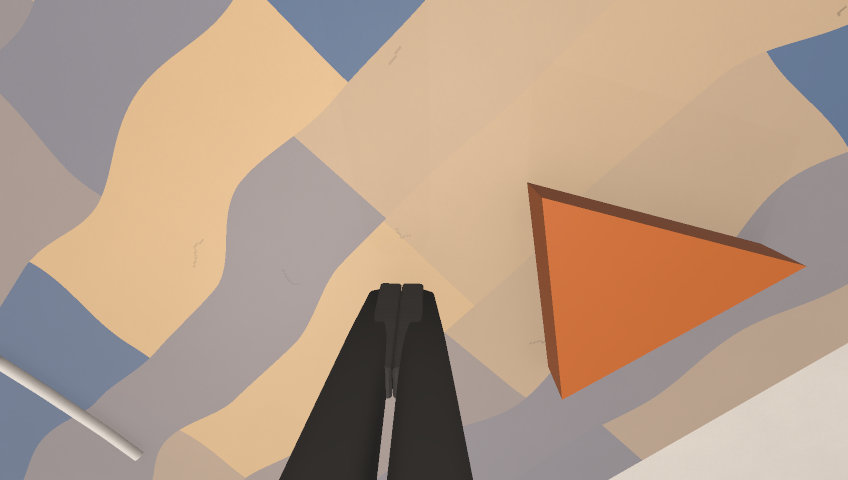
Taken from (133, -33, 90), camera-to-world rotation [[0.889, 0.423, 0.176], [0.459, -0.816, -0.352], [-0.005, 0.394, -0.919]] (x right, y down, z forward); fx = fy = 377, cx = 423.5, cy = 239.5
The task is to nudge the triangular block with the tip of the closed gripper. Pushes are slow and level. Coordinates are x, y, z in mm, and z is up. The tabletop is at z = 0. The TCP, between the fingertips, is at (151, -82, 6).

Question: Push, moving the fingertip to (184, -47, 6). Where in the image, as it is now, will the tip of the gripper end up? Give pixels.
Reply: (589, 236)

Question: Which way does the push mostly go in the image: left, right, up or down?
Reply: right

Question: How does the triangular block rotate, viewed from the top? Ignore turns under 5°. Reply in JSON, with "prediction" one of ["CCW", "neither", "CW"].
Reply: {"prediction": "CW"}

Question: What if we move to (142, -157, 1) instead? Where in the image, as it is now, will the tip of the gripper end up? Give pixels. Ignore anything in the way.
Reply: (279, 447)
